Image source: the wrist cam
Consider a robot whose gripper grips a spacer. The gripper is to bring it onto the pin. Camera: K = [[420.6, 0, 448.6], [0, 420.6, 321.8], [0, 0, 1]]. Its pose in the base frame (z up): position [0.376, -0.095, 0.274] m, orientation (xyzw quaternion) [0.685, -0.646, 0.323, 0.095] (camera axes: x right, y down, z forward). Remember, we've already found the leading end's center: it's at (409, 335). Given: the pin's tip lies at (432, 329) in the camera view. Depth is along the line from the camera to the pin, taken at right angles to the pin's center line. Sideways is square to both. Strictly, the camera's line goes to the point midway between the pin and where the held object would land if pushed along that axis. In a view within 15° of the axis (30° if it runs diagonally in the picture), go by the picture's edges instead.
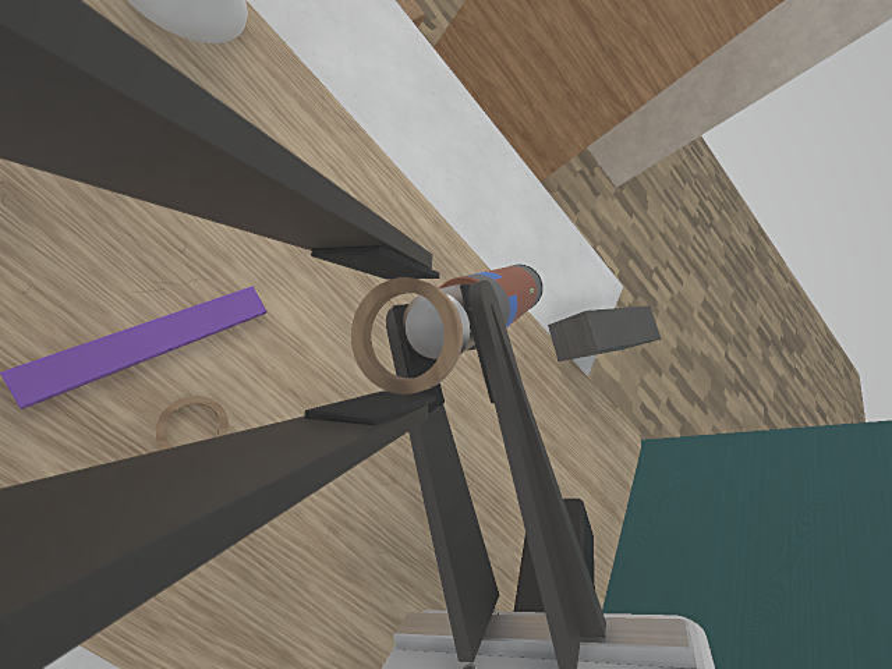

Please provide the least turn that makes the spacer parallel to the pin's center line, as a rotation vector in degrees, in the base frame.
[-4, -8, 9]

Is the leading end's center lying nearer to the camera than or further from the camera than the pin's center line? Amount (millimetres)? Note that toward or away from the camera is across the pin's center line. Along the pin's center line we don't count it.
4 mm further

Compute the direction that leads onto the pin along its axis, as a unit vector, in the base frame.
[0.44, -0.77, -0.47]

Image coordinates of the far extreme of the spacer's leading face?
(363, 355)

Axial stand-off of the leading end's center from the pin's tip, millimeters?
7 mm

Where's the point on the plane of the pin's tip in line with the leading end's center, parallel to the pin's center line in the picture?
(419, 331)

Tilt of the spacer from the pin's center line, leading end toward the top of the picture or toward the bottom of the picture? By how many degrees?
10 deg down

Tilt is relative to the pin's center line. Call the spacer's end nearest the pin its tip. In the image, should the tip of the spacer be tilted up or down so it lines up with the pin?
up

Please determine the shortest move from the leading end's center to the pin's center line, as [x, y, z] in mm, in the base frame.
[-0.1, -2.4, 3.9]

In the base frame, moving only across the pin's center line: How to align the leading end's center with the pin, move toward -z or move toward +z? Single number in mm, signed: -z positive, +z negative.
-4

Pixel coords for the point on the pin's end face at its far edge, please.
(408, 340)

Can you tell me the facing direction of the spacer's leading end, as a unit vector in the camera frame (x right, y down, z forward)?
[0.31, 0.04, 0.95]

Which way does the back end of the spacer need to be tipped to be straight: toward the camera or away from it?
The back end needs to be tipped away from the camera.
